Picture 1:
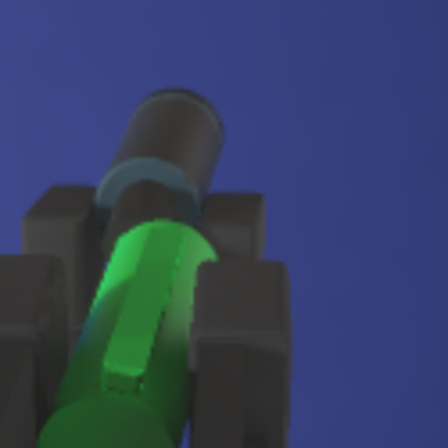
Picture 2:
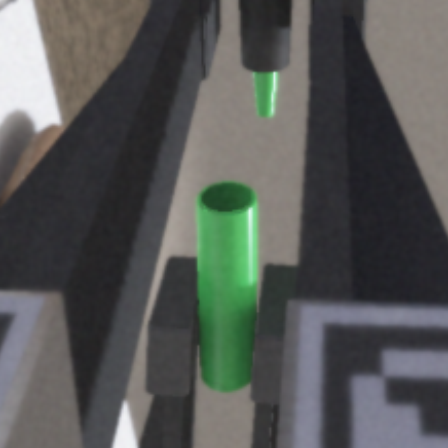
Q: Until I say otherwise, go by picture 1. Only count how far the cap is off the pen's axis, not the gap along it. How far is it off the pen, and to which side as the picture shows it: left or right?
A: 4.4 mm to the right
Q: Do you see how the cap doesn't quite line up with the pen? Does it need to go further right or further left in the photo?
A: It needs to go further left.
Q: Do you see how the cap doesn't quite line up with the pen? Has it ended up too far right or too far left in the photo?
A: It's ended up too far right.
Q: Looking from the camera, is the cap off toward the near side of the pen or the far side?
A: Near side
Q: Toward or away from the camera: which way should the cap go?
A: Away from the camera
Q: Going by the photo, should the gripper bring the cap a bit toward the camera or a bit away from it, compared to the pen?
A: A bit away from the camera, 13.1 mm.
